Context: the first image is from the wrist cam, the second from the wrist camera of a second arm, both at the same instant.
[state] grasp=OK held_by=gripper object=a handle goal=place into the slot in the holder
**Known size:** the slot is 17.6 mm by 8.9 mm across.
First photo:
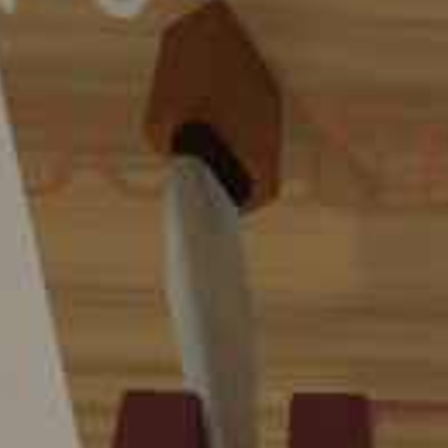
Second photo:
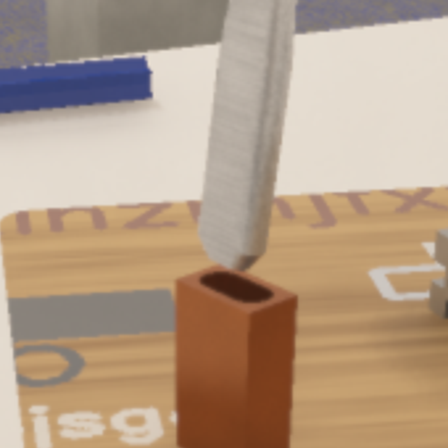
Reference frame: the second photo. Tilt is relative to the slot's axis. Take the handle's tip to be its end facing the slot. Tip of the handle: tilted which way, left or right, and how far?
6° to the left
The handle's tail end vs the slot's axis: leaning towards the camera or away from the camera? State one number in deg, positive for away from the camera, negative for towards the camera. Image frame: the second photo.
5
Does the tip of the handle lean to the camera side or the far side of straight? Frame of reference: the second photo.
It leans to the camera side, by 5°.
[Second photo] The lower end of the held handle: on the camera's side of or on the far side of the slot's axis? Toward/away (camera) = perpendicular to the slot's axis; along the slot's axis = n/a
camera's side
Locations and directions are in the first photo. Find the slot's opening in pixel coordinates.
(212, 166)
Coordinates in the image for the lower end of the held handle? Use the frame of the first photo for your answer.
(200, 187)
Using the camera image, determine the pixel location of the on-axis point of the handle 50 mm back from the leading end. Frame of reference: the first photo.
(219, 374)
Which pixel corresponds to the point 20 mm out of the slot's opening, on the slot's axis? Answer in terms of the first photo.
(204, 236)
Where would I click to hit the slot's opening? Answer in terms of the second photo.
(235, 287)
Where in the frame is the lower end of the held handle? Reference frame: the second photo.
(228, 263)
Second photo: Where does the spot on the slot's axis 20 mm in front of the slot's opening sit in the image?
(238, 185)
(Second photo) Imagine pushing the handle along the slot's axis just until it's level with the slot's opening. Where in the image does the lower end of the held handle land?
(228, 288)
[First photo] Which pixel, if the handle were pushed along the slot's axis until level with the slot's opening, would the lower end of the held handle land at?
(203, 170)
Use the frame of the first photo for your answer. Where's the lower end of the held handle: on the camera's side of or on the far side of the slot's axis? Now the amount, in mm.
far side, 1.0 mm
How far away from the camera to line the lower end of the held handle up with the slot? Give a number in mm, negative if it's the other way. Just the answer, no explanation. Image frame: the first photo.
-1.0
